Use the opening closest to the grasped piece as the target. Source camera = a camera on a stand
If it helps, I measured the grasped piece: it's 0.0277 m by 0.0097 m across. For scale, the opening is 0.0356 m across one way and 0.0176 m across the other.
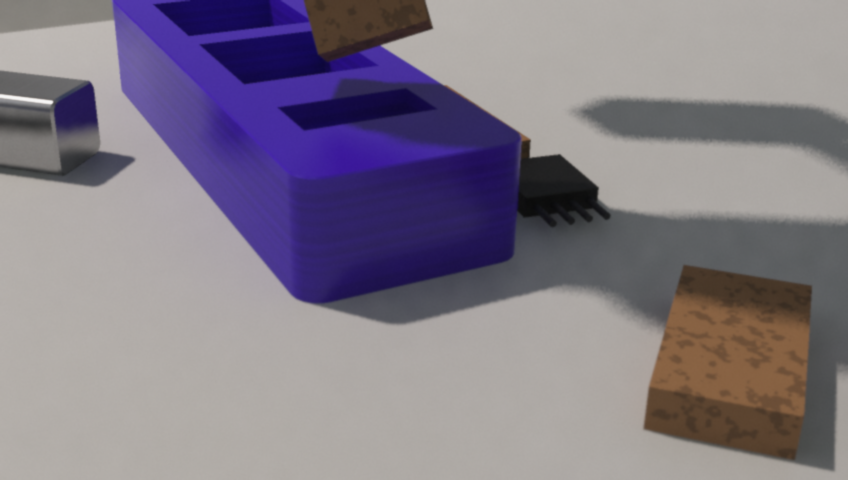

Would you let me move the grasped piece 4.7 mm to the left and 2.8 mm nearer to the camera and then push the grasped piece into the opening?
No. Swing the grasped piece's rear end 15° to the right and 32° nearer to the camera, pivoting on its leading end. Roll it 32° anticlockwise, as seen from its rear end. Then make that move, and guide it straight in.
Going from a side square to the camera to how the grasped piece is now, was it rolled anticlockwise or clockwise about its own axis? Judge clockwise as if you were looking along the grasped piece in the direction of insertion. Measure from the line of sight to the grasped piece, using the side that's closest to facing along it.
Clockwise
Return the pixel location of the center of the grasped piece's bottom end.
(376, 41)
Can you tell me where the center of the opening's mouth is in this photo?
(357, 108)
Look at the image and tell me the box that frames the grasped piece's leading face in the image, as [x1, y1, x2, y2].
[318, 20, 433, 62]
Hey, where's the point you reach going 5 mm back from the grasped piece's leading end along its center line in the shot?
(371, 22)
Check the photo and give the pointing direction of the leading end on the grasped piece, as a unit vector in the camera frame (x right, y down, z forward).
[0.27, 0.96, -0.07]
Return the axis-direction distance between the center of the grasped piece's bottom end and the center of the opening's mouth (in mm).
16.1 mm
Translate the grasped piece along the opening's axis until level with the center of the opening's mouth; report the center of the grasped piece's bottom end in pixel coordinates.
(376, 104)
